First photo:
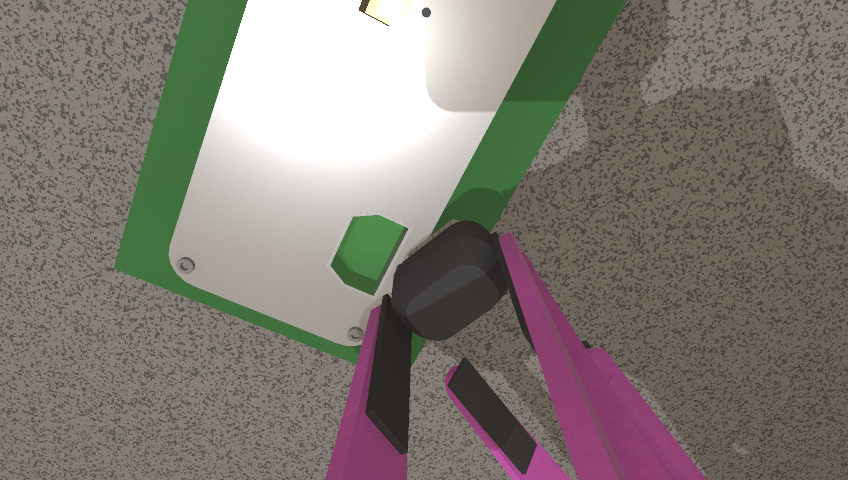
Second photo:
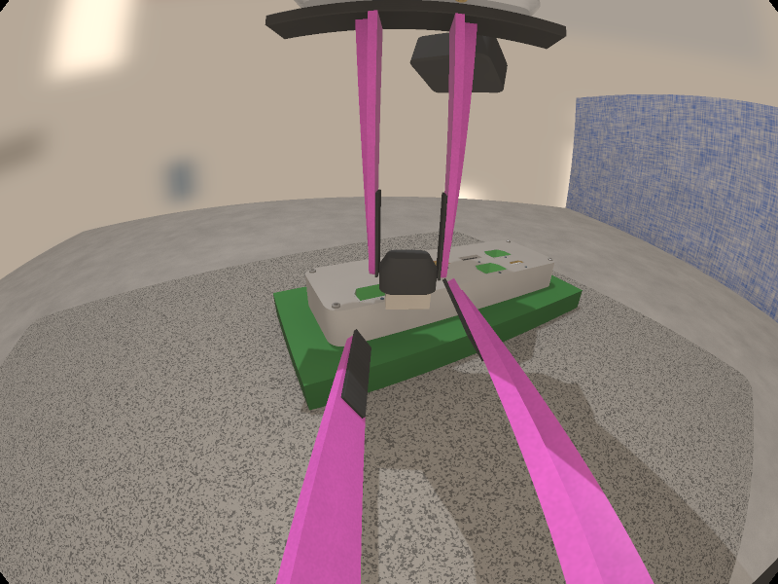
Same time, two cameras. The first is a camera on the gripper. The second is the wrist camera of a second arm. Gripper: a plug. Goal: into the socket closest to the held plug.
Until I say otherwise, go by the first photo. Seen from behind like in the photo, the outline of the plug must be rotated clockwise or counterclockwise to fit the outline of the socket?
counterclockwise

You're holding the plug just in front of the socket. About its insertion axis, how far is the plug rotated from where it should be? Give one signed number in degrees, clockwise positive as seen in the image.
+24°

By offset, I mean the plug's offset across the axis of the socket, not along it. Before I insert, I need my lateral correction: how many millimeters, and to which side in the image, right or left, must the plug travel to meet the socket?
21.0 mm, left

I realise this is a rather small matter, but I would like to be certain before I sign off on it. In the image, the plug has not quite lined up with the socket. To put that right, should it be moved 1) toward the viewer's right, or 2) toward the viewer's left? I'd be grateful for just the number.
2
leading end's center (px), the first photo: (446, 254)
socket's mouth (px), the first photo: (366, 252)
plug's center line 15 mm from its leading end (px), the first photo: (449, 280)
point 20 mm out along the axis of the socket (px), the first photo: (357, 288)
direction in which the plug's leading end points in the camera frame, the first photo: [0.00, -0.39, 0.92]
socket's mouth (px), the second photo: (374, 291)
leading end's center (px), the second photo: (406, 303)
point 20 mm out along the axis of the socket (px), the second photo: (374, 256)
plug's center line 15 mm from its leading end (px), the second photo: (407, 275)
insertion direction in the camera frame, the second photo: [-0.02, 0.89, 0.45]
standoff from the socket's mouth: 0.2 mm
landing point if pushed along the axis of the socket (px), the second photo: (406, 303)
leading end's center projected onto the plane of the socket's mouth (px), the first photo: (446, 253)
